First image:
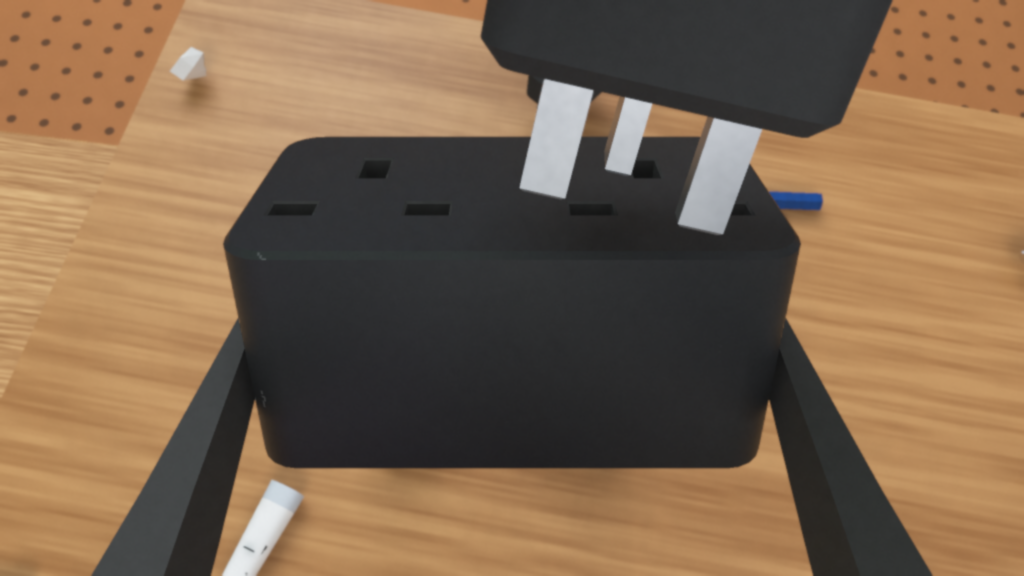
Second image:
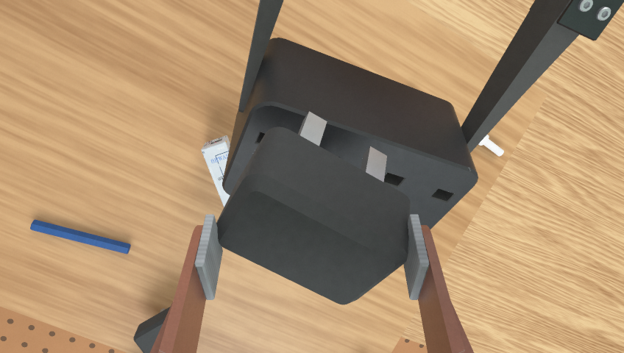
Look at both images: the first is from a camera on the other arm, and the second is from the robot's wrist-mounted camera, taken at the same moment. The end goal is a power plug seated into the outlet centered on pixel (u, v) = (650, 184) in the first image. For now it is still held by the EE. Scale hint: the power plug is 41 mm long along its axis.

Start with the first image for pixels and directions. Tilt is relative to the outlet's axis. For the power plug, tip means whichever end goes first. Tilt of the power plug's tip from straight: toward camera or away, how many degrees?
Toward, 3°
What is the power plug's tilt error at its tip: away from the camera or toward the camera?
The tip is off by 3° toward the camera.
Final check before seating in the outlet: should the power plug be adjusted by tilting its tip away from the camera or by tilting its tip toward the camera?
It should be adjusted by tilting its tip 3° away from the camera.
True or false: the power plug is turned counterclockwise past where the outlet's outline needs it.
False
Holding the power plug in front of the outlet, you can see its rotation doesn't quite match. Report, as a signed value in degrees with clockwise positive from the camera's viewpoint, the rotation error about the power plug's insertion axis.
+5 degrees
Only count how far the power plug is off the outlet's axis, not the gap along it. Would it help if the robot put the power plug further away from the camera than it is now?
Yes
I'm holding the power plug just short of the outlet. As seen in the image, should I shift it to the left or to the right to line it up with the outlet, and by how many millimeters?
To the right, 5.2 mm
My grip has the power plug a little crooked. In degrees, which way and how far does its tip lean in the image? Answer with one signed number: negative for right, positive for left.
11°
